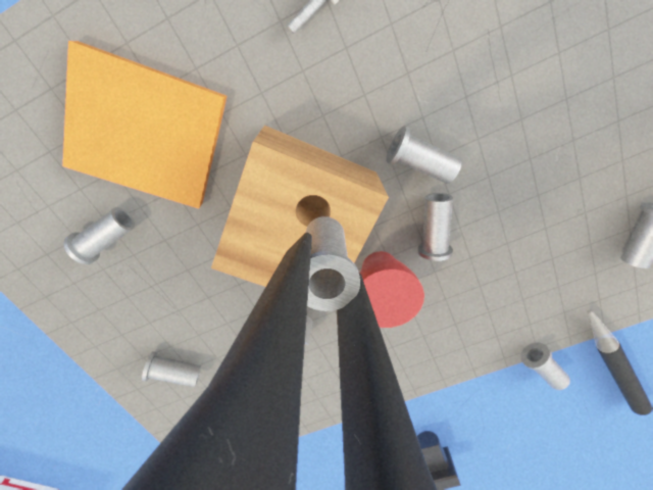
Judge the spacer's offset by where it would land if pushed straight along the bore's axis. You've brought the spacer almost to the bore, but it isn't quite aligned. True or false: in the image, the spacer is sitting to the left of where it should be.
False

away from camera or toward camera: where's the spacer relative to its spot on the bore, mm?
toward camera, 4.2 mm

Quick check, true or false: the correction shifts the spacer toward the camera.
False
